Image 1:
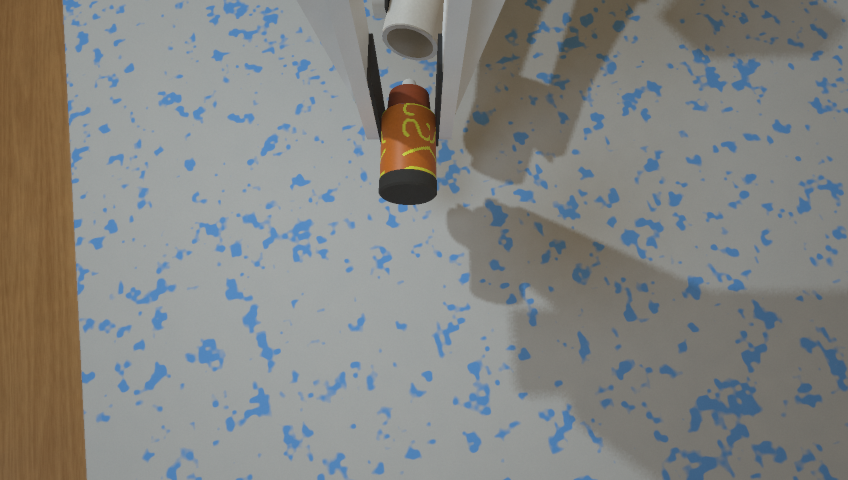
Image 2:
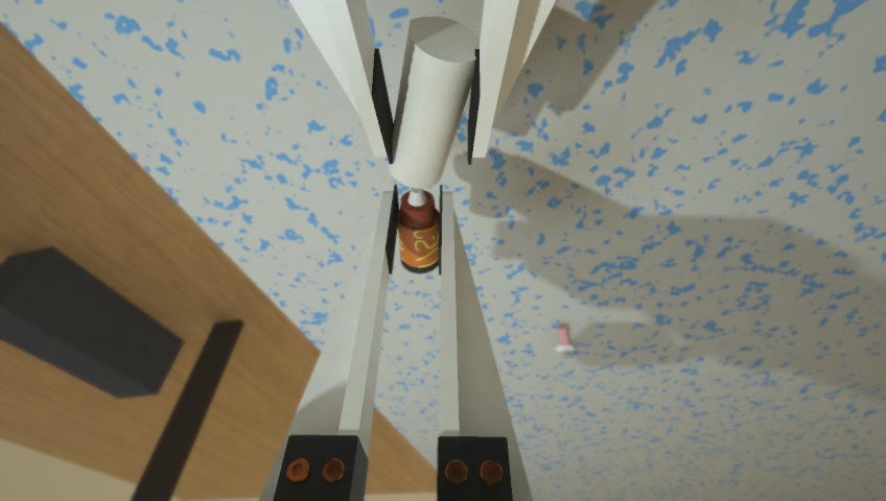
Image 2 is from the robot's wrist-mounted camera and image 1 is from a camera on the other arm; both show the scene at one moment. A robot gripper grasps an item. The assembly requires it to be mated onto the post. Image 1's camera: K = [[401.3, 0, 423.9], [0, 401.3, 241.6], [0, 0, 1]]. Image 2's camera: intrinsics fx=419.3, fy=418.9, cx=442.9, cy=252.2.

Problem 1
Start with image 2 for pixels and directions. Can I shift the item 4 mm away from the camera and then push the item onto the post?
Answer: Not yet. Swing the item's rear end 12° left and 11° away from the camera, pivoting on its leading end. Then make that move, and push it straight on.
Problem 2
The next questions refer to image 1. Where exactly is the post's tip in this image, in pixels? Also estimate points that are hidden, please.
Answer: (409, 83)
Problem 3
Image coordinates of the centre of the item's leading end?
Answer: (410, 43)
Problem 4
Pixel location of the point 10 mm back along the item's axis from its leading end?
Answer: (416, 16)
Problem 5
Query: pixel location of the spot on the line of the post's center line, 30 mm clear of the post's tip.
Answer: (410, 11)
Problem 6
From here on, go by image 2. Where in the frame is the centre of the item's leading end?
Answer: (415, 167)
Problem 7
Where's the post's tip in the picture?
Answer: (416, 189)
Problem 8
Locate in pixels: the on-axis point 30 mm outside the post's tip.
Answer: (413, 119)
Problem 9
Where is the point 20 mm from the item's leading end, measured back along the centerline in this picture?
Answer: (425, 124)
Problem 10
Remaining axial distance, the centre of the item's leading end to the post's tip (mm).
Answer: 13 mm
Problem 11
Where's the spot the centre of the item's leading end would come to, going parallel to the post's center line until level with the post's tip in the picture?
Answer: (417, 195)
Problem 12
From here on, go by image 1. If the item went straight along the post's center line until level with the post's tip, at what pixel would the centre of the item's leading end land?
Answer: (409, 76)
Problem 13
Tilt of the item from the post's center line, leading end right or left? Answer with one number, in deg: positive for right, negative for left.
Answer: -12
